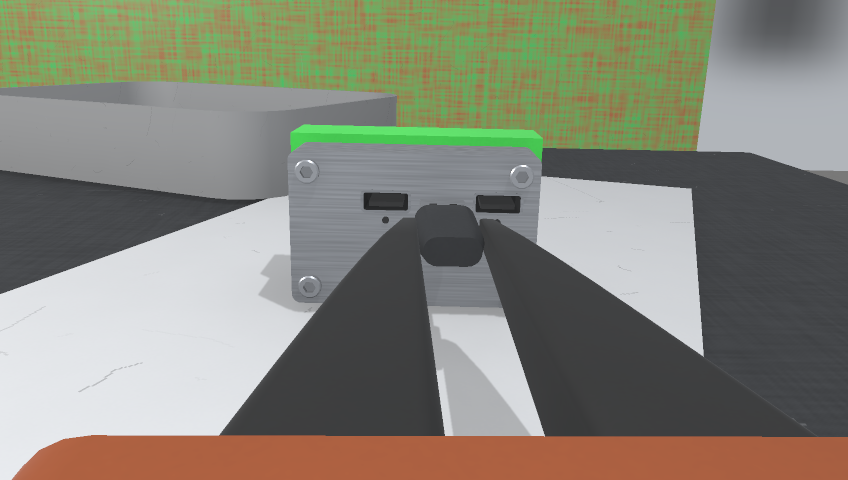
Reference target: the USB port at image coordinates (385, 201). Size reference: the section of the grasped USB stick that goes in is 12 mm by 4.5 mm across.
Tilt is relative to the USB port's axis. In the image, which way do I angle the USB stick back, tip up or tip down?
Tip down
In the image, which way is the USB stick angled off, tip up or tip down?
Tip up
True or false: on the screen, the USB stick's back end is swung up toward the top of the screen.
False
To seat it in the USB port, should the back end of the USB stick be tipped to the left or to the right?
left
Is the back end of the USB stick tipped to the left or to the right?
right
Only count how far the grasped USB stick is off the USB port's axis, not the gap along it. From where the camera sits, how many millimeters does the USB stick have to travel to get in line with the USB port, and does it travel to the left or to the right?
15.6 mm, to the left
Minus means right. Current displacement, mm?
-15.6 mm
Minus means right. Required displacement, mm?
15.6 mm
